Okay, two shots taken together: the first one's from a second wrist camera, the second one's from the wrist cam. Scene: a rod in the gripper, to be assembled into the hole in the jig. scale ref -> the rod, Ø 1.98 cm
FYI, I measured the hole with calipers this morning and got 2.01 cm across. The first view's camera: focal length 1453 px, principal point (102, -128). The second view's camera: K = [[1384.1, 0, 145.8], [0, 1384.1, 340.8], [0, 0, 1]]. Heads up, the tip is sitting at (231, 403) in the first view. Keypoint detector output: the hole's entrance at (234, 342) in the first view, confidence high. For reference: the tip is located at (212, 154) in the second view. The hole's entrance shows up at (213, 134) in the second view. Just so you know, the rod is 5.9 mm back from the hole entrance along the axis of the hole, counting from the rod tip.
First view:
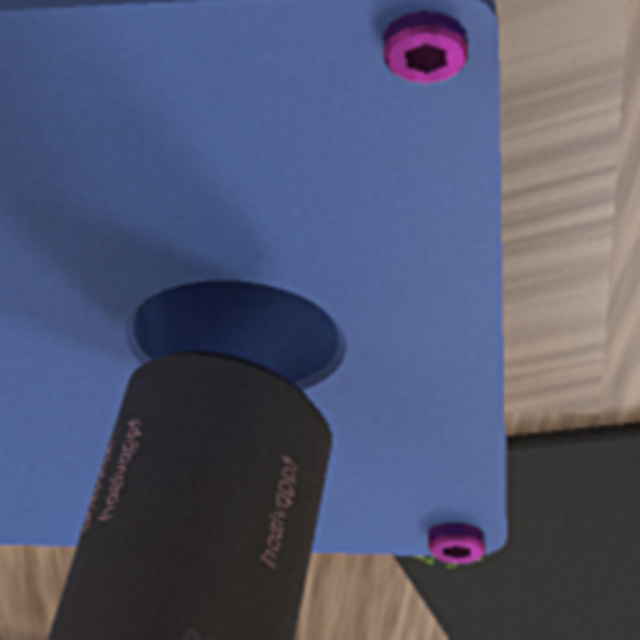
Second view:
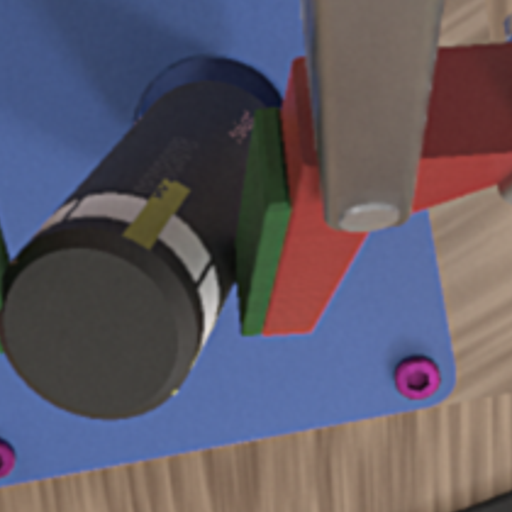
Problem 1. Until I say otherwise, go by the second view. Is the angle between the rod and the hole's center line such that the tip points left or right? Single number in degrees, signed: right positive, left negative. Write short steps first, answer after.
Tip at (212, 154)
50 mm back along its center line: (103, 313)
If it were straight, that would be at (201, 317)
The difference has a component of 98.7 px left
At about 10.51 px/mm, that's 98.7 / 10.51 = 9.4 mm
Its back end leans asin(9.4 / 50) = 11° that way, so its tip points right
=> 11

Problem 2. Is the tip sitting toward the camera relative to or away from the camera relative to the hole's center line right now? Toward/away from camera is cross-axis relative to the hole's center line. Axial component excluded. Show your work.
The second view: tip at (212, 154), hole at (213, 134)
The first view: tip at (231, 403), hole at (234, 342)
Let g be the gap along the axis, d the offset away from the second view's camera, and s the offset to the right in the second view
s ≈ 0.1 mm
In the second view it looks 2.5 mm out along the axis: 0.29 g + 0.96 d = 2.5
In the first view it looks 5.5 mm out along the axis: 0.86 g + 0.5 d + 0.07 s = 5.5
Solving: g = 5.9 mm, d = 0.8 mm
=> Away

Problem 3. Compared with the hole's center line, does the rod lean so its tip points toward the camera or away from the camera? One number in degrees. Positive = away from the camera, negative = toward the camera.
-1

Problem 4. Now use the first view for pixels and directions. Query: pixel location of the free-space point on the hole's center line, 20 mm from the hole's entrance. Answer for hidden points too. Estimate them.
(226, 549)

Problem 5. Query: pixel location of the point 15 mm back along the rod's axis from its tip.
(192, 556)

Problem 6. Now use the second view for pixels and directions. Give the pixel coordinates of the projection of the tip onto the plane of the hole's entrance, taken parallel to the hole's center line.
(213, 140)

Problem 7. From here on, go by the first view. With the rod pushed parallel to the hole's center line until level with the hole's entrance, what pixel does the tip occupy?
(234, 346)

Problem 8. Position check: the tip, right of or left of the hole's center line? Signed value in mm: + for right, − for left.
-0.1
